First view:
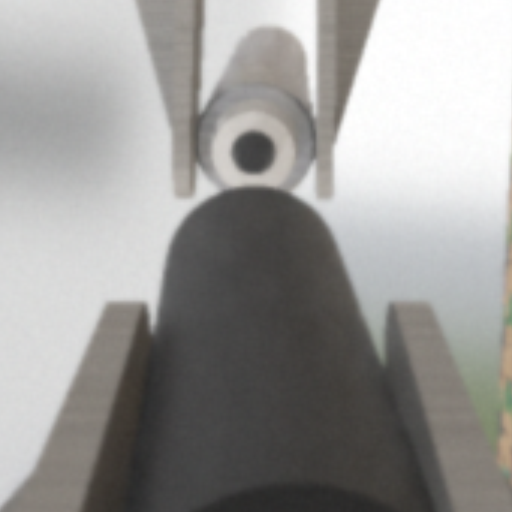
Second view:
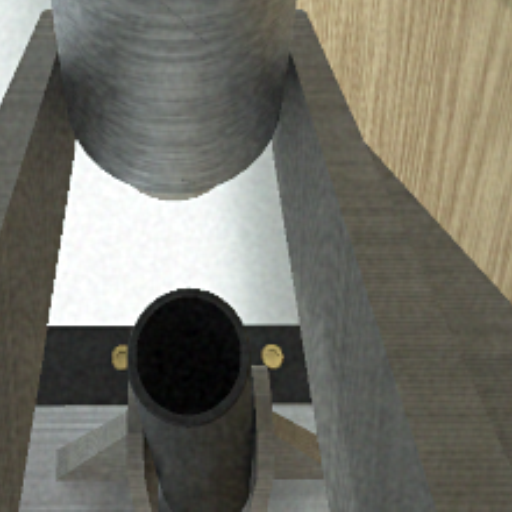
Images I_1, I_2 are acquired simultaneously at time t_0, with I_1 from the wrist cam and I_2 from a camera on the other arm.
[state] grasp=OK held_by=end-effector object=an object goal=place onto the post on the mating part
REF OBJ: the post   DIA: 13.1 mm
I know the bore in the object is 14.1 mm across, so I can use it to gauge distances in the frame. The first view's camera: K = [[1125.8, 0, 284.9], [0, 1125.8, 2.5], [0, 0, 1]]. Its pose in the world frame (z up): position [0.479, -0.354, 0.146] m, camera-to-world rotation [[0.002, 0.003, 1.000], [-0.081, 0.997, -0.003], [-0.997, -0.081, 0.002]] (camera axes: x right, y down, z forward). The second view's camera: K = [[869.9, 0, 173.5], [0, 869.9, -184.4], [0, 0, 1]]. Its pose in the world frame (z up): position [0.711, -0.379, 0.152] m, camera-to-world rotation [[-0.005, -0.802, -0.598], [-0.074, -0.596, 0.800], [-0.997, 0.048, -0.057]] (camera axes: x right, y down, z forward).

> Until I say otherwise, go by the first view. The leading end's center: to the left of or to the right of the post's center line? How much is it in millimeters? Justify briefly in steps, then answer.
Leading end at (253, 271), post at (252, 159)
Gap along the axis ≈ 50.6 mm
Pushed straight on, it lands at (266, 162)
Its miss has a component of 13.8 px right
Scale that way ≈ 7.21 px/mm
Offset = 13.8 / 7.21 = 1.9 mm
=> Right, 1.9 mm

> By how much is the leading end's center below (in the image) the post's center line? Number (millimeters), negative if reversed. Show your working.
Leading end at (253, 271), post at (252, 159)
Gap along the axis ≈ 50.6 mm
Pushed straight on, it lands at (266, 162)
Its miss has a component of 2.4 px toward the bottom of the picture
Scale that way ≈ 7.13 px/mm
Offset = 2.4 / 7.13 = 0.3 mm
=> 0.3

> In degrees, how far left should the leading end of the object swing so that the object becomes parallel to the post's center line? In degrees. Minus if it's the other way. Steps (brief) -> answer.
Leading end at (253, 271)
30 mm back along its center line: (266, 406)
If it were straight, that would be at (237, 405)
The difference has a component of 29.1 px right
At about 14.86 px/mm, that's 29.1 / 14.86 = 2.0 mm
Its rear end leans asin(2.0 / 30) = 4° that way, so its leading end points left
=> -4
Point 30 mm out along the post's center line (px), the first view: (242, 213)
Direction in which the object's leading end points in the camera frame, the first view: [-0.06, -0.06, 1.00]
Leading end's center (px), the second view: (188, 353)
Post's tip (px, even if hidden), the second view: (173, 165)
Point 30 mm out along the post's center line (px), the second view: (173, 293)
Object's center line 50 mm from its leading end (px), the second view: (204, 458)
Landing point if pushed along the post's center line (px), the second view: (194, 161)
